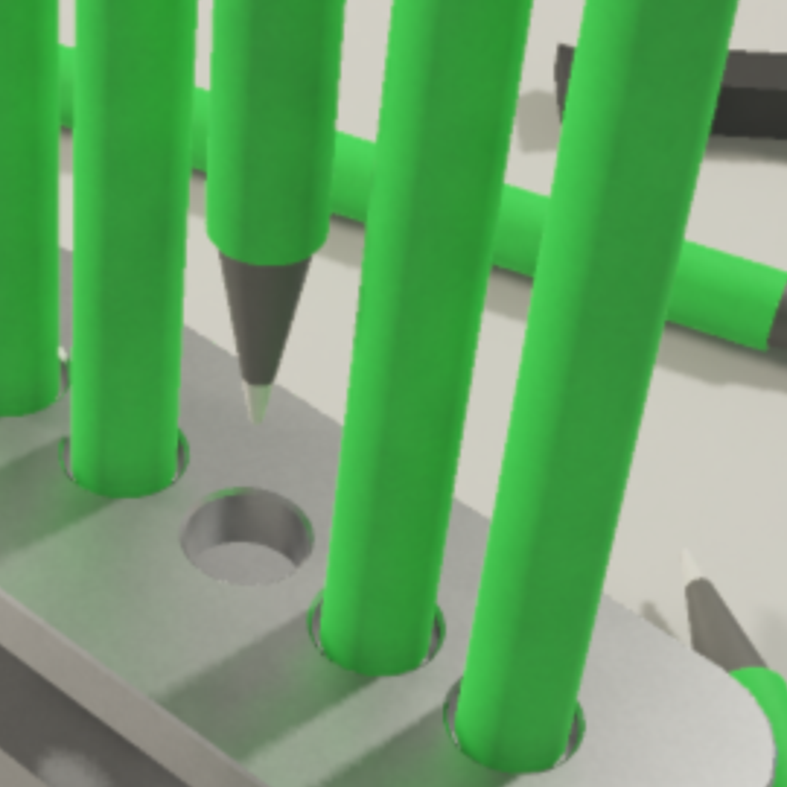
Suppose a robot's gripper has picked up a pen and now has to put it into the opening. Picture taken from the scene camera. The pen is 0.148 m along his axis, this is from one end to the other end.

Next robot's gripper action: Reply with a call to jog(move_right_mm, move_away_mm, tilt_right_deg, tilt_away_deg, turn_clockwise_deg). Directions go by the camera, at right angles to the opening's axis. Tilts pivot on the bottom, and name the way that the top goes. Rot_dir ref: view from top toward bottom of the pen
jog(0.0, 4.3, 1, -3, 0)
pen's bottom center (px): (256, 421)
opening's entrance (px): (246, 535)
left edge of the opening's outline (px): (184, 530)
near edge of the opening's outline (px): (242, 581)
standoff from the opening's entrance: 1.94 cm
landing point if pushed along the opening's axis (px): (244, 567)
